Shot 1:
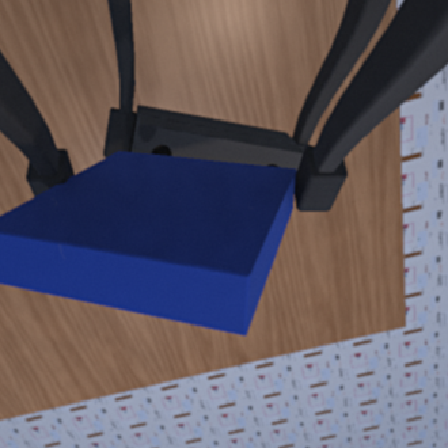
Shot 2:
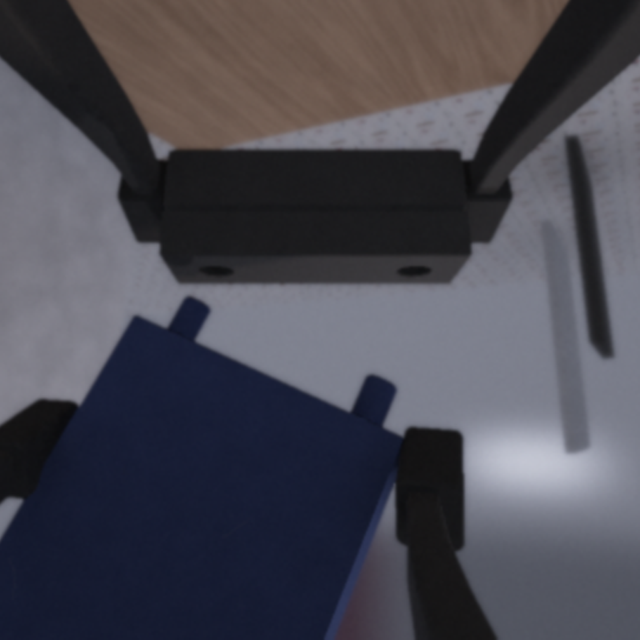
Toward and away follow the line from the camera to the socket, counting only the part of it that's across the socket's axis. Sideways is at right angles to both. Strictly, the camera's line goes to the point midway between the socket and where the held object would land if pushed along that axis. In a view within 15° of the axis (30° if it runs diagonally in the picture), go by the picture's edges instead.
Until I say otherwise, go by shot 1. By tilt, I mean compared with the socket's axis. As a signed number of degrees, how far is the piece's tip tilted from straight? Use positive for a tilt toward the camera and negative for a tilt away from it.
-16°

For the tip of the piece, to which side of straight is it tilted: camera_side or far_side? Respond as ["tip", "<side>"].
["tip", "far_side"]

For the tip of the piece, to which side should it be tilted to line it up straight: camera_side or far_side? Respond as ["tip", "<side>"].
["tip", "camera_side"]

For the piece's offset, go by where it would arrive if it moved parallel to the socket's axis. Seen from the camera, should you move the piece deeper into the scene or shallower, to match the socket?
Deeper

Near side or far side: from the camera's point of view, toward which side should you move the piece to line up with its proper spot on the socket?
Far side

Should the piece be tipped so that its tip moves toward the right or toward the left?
Its tip should move toward the left.

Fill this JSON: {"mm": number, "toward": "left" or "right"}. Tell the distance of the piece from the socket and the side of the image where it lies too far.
{"mm": 3.4, "toward": "left"}

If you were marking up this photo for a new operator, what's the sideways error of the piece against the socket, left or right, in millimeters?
Left, 3.4 mm

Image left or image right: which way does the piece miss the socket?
Image left

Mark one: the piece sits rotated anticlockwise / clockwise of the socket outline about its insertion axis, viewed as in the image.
anticlockwise

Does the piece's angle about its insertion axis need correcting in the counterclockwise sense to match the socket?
No.

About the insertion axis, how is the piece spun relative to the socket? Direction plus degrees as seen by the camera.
CCW 13°
